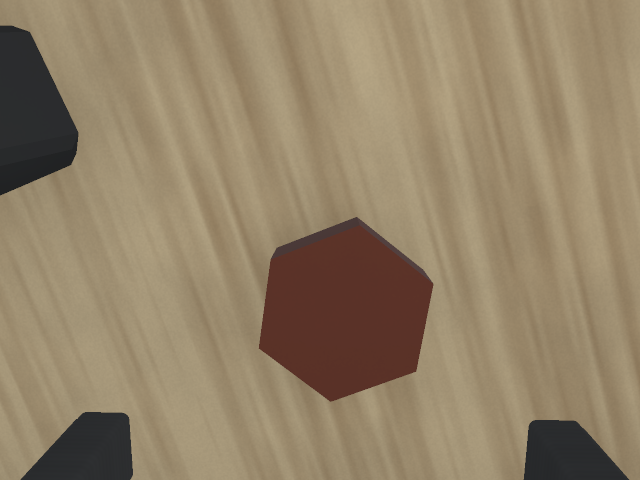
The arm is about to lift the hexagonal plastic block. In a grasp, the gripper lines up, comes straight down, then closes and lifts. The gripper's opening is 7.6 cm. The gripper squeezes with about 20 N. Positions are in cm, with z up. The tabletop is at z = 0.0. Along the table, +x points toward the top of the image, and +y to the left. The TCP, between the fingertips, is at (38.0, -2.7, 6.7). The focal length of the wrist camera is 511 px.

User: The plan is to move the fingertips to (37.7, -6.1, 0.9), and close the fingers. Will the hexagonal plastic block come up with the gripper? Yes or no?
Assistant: No

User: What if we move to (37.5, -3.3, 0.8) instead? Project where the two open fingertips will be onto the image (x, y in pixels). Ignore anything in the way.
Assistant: (222, 349) and (470, 353)

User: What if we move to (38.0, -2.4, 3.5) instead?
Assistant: (165, 372) and (463, 377)
